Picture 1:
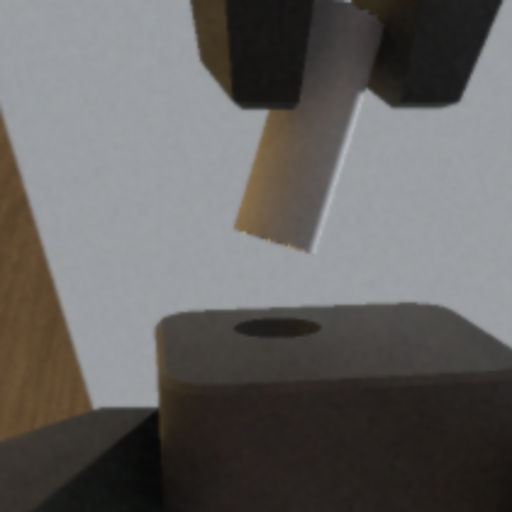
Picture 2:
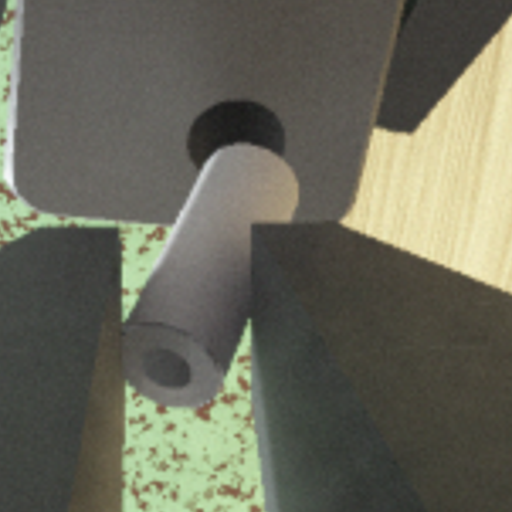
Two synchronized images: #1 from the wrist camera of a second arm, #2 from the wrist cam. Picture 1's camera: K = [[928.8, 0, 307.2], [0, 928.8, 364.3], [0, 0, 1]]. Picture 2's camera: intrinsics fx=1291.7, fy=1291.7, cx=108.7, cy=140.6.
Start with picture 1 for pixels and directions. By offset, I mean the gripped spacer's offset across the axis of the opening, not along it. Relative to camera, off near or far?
Near
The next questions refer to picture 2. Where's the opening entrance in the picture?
(236, 142)
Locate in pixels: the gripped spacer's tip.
(250, 185)
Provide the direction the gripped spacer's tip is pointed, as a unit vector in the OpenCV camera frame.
[0.35, -0.55, 0.76]
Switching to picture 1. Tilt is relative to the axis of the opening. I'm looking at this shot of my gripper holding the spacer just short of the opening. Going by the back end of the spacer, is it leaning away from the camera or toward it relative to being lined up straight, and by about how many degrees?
Away from the camera, 9°
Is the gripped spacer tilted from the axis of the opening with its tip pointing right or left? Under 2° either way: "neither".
left
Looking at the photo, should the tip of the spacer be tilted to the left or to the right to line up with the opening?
To the right.
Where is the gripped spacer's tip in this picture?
(273, 241)
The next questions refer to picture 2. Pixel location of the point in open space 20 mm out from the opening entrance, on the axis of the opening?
(251, 263)
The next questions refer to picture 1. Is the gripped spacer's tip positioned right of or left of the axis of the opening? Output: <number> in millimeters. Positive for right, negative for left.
-0.3
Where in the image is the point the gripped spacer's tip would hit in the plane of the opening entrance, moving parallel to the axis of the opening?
(274, 330)
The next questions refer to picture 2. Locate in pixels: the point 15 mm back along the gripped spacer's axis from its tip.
(203, 288)
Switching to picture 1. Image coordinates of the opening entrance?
(277, 327)
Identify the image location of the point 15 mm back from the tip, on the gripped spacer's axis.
(315, 104)
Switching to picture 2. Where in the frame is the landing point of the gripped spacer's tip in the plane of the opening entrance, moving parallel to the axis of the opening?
(243, 130)
